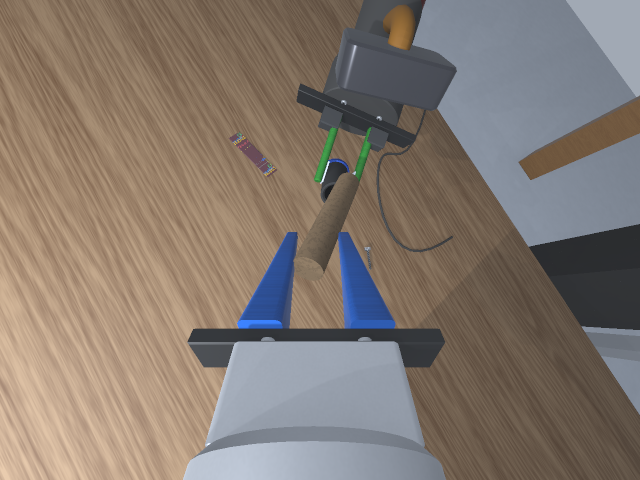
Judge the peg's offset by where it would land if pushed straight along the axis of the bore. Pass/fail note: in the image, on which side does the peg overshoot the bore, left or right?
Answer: Right
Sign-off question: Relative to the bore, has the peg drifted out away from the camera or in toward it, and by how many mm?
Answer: In toward the camera, 12.8 mm
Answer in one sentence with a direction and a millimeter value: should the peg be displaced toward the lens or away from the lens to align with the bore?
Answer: It should be displaced 12.8 mm away from the lens.
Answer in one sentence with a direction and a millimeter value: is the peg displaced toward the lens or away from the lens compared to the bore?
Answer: It is displaced 12.8 mm toward the lens.
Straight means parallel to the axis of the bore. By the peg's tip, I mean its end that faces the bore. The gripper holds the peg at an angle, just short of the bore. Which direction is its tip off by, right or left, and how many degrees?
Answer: Right, 14 degrees
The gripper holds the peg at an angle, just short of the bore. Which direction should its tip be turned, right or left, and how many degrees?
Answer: Left, 14 degrees
